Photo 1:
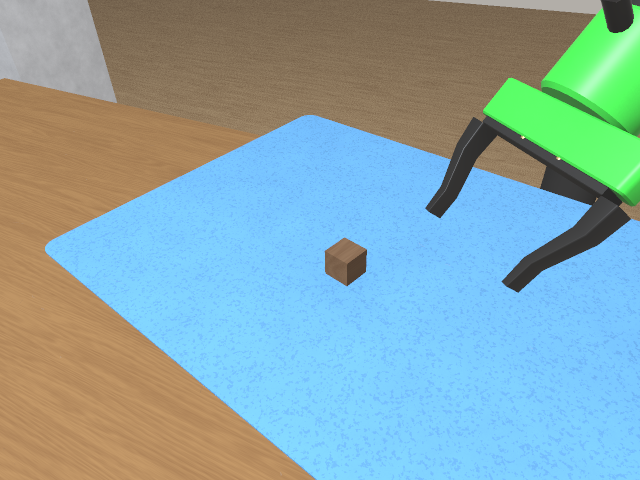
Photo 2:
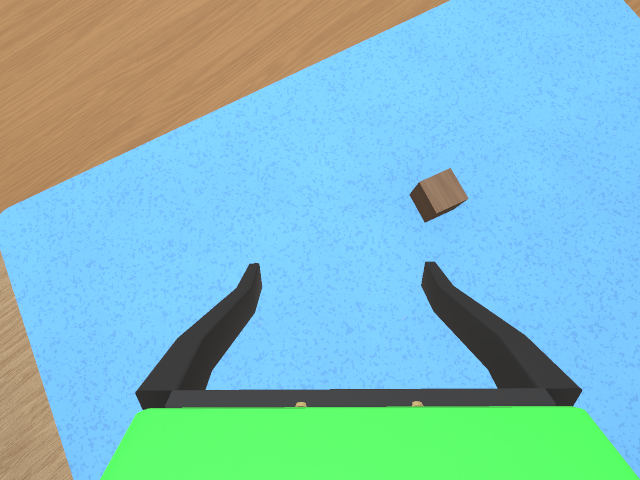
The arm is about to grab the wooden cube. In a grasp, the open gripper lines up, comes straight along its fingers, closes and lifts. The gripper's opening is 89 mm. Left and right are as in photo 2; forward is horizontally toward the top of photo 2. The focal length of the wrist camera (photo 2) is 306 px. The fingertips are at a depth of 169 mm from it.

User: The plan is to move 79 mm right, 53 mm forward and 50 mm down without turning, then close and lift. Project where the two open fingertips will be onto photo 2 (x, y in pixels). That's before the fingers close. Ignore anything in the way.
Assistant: [383, 209] and [504, 208]

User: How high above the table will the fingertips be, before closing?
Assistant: 15 mm

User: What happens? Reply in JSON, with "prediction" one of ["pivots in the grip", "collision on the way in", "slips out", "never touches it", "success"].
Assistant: {"prediction": "success"}
